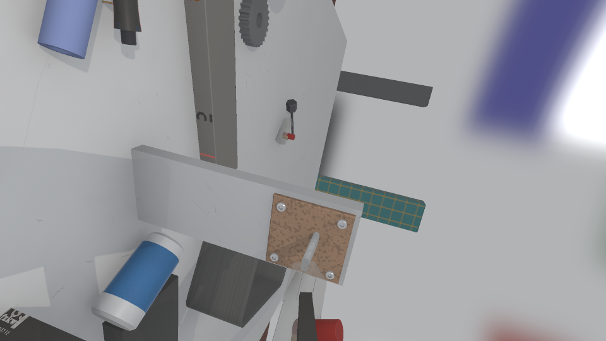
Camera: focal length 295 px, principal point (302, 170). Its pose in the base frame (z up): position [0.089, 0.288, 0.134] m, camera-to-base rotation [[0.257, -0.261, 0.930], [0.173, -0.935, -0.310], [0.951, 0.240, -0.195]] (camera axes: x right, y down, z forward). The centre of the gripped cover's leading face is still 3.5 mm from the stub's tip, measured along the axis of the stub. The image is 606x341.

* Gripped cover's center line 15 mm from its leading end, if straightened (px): (300, 296)

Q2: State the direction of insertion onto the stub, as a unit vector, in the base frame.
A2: [0.99, 0.10, 0.00]

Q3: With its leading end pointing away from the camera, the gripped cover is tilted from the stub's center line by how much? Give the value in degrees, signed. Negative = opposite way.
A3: -13

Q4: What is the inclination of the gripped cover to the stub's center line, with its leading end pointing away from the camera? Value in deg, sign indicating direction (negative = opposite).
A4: -13

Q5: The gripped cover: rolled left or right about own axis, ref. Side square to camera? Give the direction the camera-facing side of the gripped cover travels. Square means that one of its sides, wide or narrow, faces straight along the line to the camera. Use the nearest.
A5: Left
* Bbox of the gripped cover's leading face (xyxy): [292, 260, 327, 283]
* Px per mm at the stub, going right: 2.2
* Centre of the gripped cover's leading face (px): (310, 272)

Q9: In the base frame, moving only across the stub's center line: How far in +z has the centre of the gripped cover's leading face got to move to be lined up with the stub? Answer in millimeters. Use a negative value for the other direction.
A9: -3.6

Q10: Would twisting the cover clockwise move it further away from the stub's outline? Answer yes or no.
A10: No

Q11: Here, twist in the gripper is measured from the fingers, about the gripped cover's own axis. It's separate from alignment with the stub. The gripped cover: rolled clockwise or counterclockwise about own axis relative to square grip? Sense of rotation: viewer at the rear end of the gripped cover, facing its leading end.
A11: Counterclockwise
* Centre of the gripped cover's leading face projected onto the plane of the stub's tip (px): (312, 267)

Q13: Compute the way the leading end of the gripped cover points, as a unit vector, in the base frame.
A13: [0.94, 0.34, -0.09]

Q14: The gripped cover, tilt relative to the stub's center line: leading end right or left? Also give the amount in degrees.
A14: 7 deg left
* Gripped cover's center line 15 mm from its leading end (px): (303, 303)
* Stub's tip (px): (304, 264)
